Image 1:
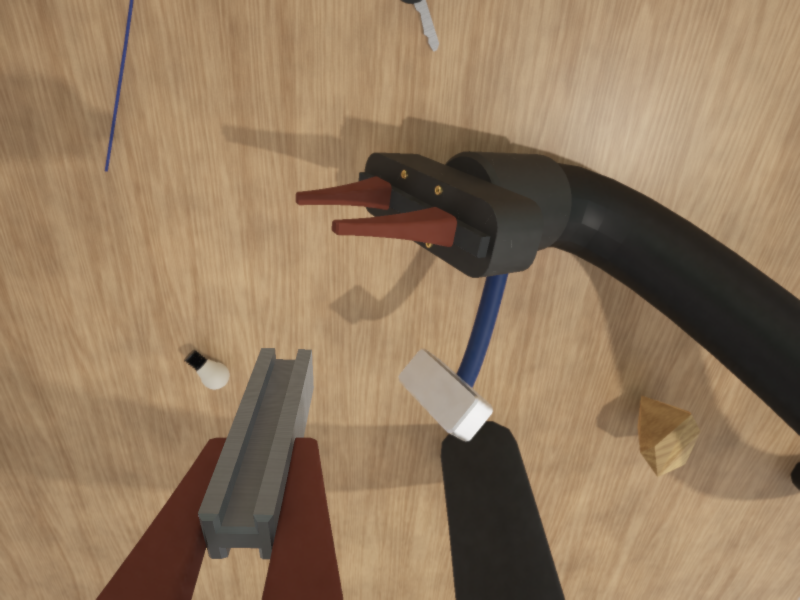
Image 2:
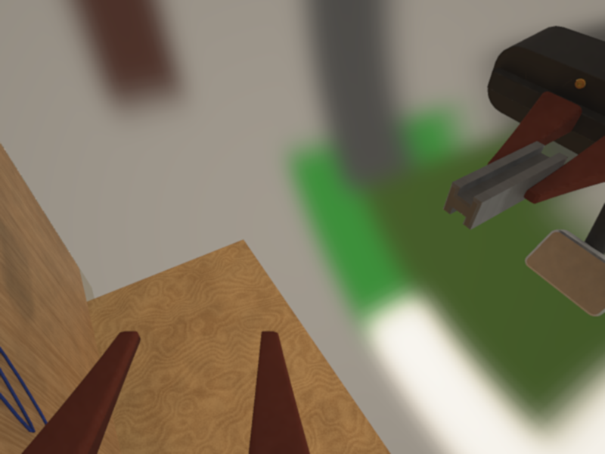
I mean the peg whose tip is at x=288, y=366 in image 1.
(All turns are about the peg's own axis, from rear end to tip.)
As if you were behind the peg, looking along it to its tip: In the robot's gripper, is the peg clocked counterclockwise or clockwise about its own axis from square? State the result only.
clockwise
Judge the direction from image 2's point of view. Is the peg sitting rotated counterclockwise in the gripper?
yes
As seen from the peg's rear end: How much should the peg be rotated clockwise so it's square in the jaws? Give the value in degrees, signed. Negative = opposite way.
-3.1
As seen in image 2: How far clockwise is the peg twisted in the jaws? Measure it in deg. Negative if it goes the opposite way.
-3.1
